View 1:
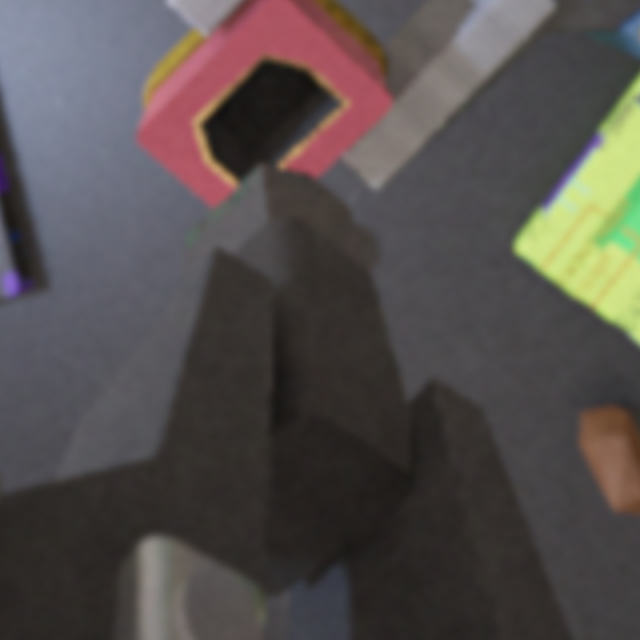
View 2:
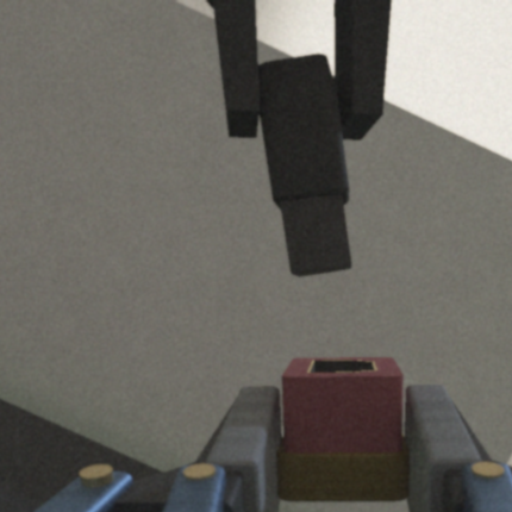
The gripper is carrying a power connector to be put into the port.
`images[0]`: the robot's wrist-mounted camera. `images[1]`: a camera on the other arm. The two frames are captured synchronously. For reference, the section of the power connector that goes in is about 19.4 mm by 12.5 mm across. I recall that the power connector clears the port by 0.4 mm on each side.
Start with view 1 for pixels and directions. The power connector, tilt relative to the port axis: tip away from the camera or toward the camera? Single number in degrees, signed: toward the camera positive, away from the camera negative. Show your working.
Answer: Tip at [259, 226]
30 mm back along its center line: [277, 420]
If it were straight, that would be at [251, 392]
The difference has a component of 29.5 px away from the camera
At about 9.1 px/mm, that's 29.5 / 9.1 = 3.2 mm
Its back end leans asin(3.2 / 30) = 6° that way, so its tip points toward the camera
Answer: +6
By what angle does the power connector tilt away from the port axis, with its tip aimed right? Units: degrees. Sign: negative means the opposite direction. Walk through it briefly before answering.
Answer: Tip at [259, 226]
30 mm back along its center line: [277, 420]
If it were straight, that would be at [251, 392]
The difference has a component of 27.1 px right
At about 10.94 px/mm, that's 27.1 / 10.94 = 2.5 mm
Its back end leans asin(2.5 / 30) = 5° that way, so its tip points left
Answer: -5
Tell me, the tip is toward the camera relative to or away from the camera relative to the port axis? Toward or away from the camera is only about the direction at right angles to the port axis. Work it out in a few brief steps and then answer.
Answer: View 1: tip at [259, 226], port at [263, 120]
View 2: tip at [323, 271], port at [342, 365]
Let g be the gap along the axis, d the offset away from view 1's camera, and s the offset to the right in view 1
s ≈ 0.1 mm
In view 1 it looks 13.2 mm out along the axis: 0.38 g + 0.93 d = 13.2
In view 2 it looks 20.3 mm out along the axis: 0.99 g + 0.1 d - 0.09 s = 20.3
Solving: g = 19.9 mm, d = 6.1 mm
Answer: away
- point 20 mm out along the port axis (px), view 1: [260, 182]
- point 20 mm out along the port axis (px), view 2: [342, 270]
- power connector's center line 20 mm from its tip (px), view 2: [309, 174]
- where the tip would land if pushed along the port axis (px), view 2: [324, 363]
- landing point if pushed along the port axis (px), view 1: [262, 158]
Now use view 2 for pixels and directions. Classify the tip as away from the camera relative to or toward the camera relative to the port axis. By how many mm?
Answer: away, 4.5 mm
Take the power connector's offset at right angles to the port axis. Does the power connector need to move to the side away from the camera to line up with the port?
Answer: No
